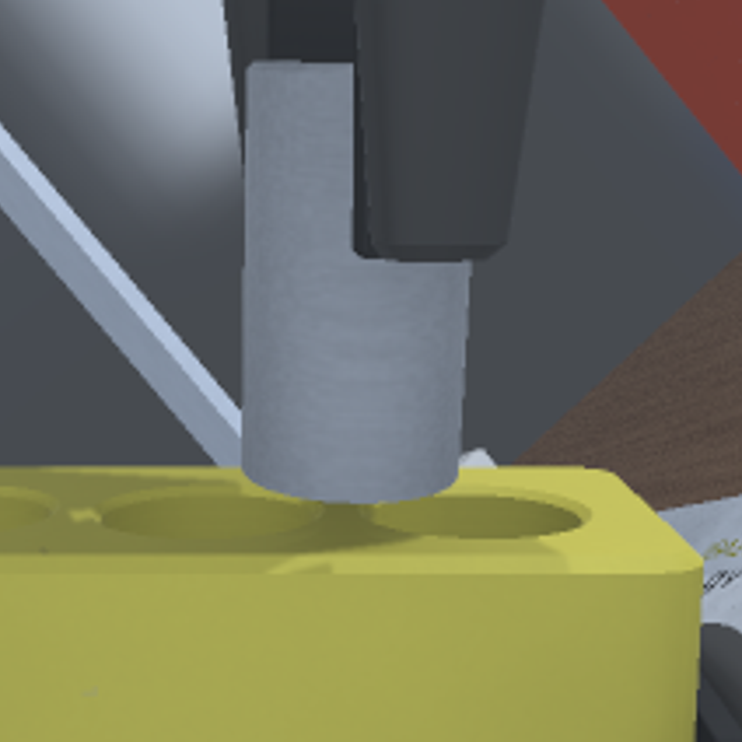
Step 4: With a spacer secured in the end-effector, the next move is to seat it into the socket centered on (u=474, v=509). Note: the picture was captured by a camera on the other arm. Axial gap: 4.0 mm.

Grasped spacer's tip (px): [349, 469]
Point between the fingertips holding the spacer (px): [361, 250]
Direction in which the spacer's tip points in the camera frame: [-0.02, 0.96, 0.27]
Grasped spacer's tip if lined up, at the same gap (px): [475, 461]
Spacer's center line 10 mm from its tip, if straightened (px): [350, 340]
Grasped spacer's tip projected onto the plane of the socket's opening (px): [349, 519]
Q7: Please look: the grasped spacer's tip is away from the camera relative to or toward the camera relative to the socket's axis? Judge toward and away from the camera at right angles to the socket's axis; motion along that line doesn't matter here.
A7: Toward
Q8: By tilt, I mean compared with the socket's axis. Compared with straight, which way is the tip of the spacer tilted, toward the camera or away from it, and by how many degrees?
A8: Away from the camera, 5°
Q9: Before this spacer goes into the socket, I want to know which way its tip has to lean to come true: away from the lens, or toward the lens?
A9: Toward the lens
